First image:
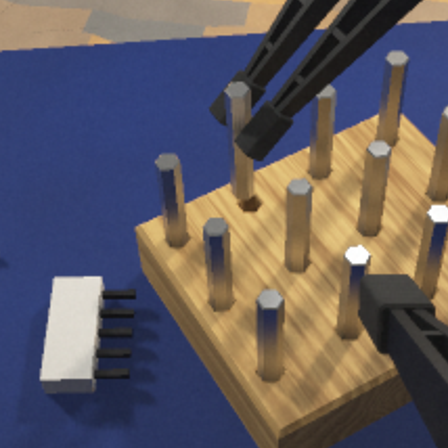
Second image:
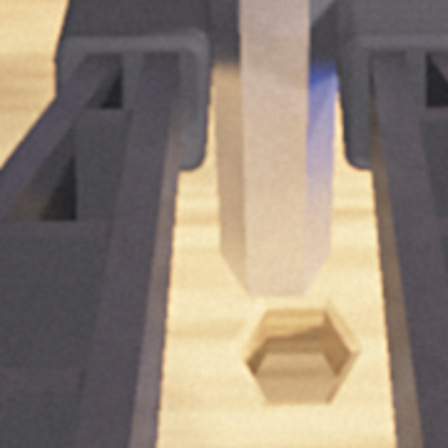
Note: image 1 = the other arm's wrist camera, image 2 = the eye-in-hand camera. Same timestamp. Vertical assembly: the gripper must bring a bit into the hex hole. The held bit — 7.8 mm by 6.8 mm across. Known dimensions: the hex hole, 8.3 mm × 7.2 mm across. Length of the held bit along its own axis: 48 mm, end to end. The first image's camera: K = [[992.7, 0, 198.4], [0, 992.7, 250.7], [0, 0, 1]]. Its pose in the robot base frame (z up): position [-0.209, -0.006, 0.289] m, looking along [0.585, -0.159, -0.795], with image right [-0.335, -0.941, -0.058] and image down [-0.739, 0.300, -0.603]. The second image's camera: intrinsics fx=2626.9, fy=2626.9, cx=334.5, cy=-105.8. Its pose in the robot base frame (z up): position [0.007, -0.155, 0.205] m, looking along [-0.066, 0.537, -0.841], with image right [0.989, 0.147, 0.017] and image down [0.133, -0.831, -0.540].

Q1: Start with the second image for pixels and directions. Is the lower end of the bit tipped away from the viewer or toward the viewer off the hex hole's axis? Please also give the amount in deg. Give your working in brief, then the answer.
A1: Lower end at (275, 255)
30 mm back along its center line: (274, 39)
If it were straight, that would be at (274, 45)
The difference has a component of 5.9 px away from the viewer
At about 14.36 px/mm, that's 5.9 / 14.36 = 0.4 mm
Its upper end leans asin(0.4 / 30) = 1° that way, so its lower end points toward the viewer
So: toward, 1°
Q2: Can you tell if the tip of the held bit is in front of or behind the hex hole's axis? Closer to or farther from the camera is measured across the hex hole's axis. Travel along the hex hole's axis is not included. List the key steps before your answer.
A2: The second image: lower end at (275, 255), hex hole at (295, 350)
The first image: lower end at (243, 192), hex hole at (249, 203)
Let g be the gap along the axis, d the offset away from the second image's camera, and s the offset to the right in the second image
s ≈ -1.4 mm
In the second image it looks 6.5 mm out along the axis: 0.39 g + 0.92 d + 0.01 s = 6.5
In the first image it looks 3.6 mm out along the axis: 0.64 g - 0.37 d + 0.67 s = 3.6
Solving: g = 9.0 mm, d = 3.3 mm
So: behind
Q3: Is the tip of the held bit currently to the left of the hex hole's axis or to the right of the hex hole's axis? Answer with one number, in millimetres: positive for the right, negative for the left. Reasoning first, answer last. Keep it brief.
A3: Lower end at (275, 255), hex hole at (295, 350)
Gap along the axis ≈ 9.0 mm
Pushed straight in, it lands at (275, 308)
Its miss has a component of 19.7 px to the left
Scale that way ≈ 13.73 px/mm
Offset = 19.7 / 13.73 = 1.4 mm
So: -1.4
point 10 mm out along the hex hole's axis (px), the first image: (249, 184)
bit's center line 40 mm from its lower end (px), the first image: (238, 107)
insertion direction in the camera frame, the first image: [0.06, 0.60, 0.80]
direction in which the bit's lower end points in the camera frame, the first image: [0.07, 0.60, 0.80]
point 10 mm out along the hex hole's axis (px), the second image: (296, 293)
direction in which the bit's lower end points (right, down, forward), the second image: [-0.02, 0.55, 0.83]
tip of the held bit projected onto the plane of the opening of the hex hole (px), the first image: (243, 209)
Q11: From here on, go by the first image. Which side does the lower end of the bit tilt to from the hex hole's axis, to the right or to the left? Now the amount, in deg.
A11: right, 1°
